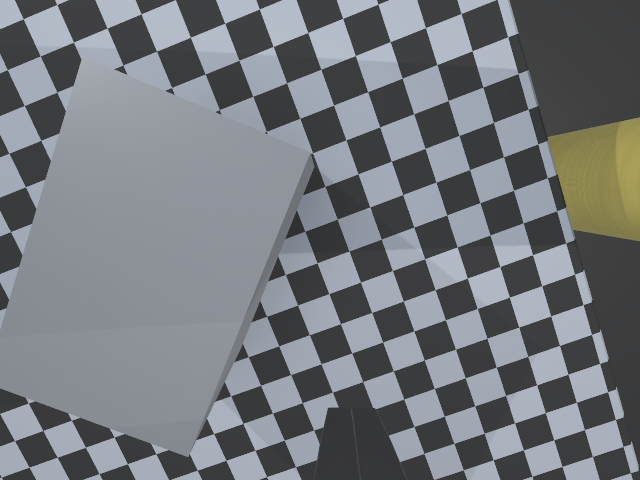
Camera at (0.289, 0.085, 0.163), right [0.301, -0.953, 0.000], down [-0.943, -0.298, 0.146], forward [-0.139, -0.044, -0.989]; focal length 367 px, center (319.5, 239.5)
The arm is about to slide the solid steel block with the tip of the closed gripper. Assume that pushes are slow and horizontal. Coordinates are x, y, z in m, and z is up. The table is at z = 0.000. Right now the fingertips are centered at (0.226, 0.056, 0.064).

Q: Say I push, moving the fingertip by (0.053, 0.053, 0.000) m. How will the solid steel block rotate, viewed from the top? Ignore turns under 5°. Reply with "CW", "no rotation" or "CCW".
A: CCW
